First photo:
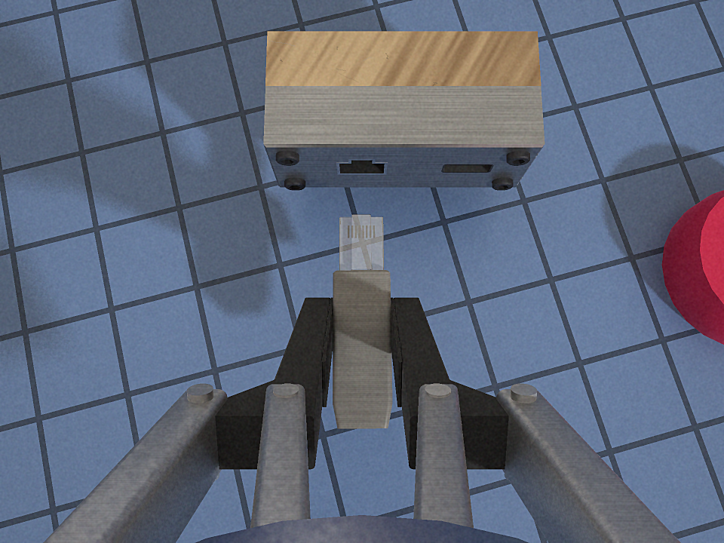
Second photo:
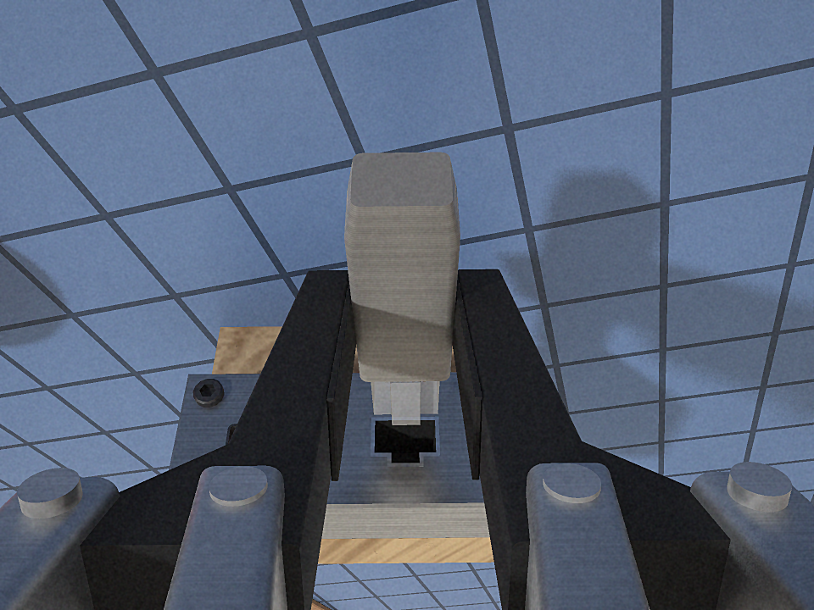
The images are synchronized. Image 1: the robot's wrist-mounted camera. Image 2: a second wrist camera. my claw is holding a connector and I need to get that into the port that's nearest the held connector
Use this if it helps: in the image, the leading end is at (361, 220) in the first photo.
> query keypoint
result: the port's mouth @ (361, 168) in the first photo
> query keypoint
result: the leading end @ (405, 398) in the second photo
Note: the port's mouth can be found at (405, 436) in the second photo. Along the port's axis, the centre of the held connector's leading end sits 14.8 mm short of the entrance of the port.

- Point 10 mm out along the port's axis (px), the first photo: (361, 203)
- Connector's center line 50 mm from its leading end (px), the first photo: (362, 410)
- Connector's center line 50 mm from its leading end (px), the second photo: (402, 204)
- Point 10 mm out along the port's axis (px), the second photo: (404, 411)
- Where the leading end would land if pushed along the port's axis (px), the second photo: (405, 436)
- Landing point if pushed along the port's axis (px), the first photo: (361, 168)
